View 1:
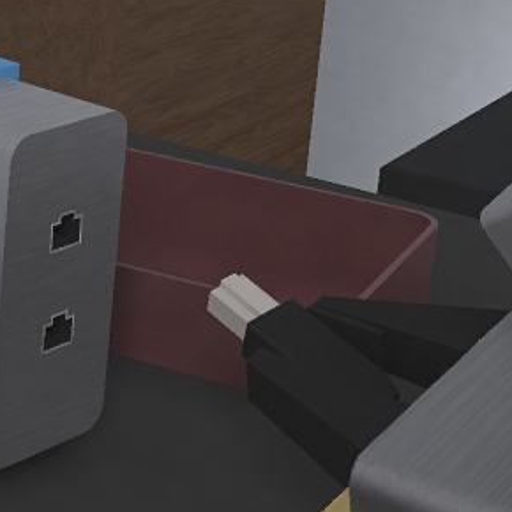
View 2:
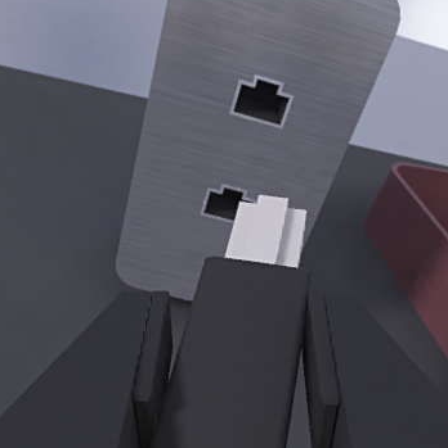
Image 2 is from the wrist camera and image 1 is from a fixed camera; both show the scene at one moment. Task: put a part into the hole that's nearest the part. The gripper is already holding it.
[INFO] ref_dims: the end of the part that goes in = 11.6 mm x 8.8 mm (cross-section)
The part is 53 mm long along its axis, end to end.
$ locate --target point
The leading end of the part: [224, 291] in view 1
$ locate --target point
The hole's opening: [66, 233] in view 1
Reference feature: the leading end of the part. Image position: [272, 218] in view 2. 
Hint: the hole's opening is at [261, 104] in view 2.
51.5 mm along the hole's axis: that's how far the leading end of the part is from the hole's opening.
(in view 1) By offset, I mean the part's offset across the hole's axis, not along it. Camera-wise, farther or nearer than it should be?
Farther

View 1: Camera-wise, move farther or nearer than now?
Nearer

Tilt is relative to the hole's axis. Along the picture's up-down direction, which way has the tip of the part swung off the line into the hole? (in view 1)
Upward

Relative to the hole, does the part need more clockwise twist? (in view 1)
Yes.

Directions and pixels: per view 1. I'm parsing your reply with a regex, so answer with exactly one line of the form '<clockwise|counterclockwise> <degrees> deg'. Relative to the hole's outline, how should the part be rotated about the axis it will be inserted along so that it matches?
clockwise 15.2 deg
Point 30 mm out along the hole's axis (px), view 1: [154, 265]
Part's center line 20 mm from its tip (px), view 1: [280, 337]
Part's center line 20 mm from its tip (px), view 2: [252, 308]
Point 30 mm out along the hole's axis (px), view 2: [263, 159]
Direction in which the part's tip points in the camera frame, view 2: [0.19, -0.79, 0.59]
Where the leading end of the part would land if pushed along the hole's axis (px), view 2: [265, 108]
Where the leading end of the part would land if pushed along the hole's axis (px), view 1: [69, 235]
